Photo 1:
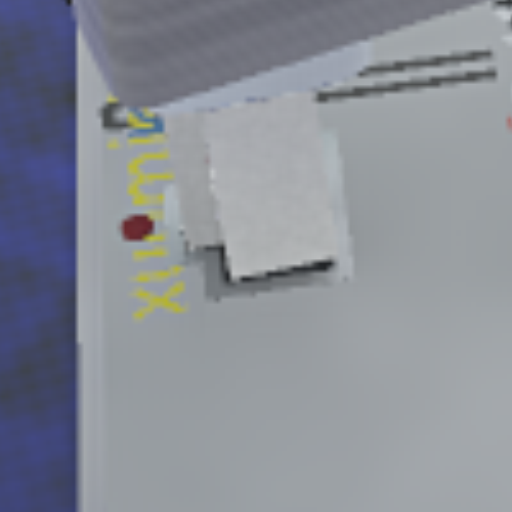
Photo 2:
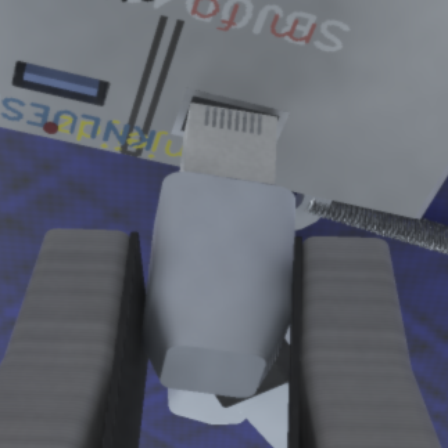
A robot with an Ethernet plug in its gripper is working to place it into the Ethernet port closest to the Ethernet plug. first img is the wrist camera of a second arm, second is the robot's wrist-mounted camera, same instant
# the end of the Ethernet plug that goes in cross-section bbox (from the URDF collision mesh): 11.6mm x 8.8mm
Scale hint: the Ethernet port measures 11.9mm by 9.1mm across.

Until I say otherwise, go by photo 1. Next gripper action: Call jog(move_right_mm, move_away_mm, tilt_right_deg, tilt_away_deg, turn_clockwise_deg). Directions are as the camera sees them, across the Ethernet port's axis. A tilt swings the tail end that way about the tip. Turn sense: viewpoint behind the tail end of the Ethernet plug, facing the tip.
jog(0.1, 0.1, 0, 0, 5)
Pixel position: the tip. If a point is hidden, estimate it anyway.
(270, 208)
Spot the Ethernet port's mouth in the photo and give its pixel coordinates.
(272, 211)
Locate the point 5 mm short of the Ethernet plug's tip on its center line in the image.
(260, 148)
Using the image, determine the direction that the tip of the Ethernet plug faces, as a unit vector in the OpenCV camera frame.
[0.08, 0.80, 0.60]
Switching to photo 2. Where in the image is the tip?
(229, 125)
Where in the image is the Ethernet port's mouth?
(229, 123)
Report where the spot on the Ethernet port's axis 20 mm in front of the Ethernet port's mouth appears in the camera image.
(221, 238)
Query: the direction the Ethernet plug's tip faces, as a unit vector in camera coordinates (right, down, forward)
[0.03, -0.78, 0.62]
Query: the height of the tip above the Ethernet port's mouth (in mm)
0.3 mm
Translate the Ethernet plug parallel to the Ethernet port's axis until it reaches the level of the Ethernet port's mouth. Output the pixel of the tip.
(230, 123)
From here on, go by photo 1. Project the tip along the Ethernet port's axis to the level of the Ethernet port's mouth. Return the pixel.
(271, 212)
